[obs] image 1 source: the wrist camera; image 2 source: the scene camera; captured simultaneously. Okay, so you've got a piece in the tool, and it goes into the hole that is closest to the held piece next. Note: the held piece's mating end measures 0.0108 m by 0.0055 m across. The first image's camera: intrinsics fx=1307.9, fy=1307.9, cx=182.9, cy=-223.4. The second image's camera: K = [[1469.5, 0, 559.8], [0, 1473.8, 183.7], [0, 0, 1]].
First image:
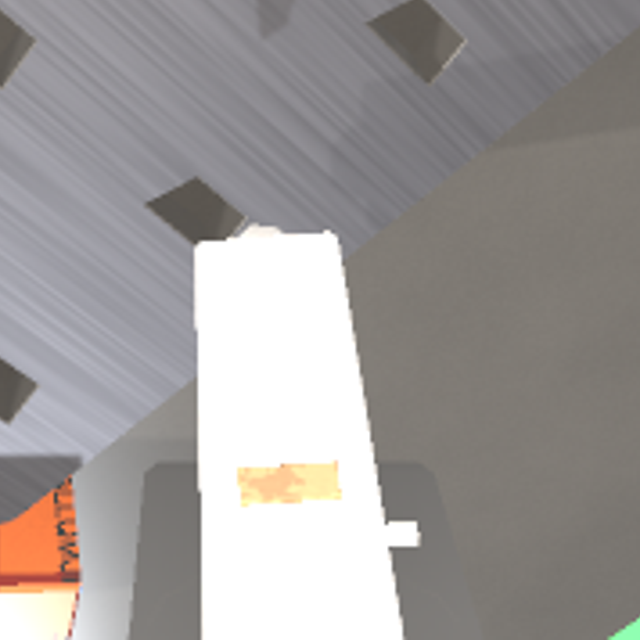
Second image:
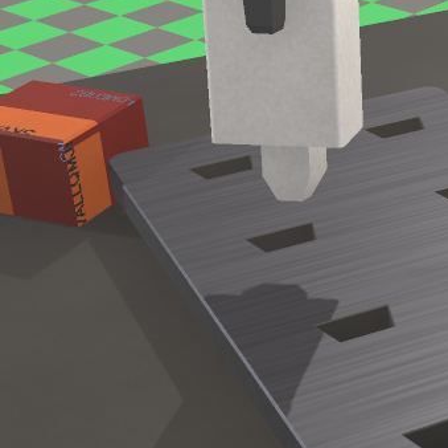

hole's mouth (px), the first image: (200, 215)
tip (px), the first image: (265, 243)
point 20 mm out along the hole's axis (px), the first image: (233, 346)
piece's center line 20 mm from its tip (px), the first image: (279, 392)
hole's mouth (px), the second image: (285, 237)
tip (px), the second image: (292, 198)
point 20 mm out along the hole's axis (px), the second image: (273, 132)
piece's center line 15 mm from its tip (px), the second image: (287, 111)
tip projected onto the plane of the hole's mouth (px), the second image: (298, 254)
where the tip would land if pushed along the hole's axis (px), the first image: (245, 180)
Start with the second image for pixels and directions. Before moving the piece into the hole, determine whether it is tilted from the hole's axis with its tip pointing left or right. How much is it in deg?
3.0° left
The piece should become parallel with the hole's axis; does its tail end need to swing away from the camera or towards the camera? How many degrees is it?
8.2° towards
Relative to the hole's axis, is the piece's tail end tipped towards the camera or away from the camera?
away
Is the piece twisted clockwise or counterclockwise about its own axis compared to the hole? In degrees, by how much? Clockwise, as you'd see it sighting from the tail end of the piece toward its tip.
35.9° clockwise
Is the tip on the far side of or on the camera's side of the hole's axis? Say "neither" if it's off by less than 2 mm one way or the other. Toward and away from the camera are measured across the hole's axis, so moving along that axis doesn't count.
camera's side
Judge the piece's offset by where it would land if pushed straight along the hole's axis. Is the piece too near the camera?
Yes
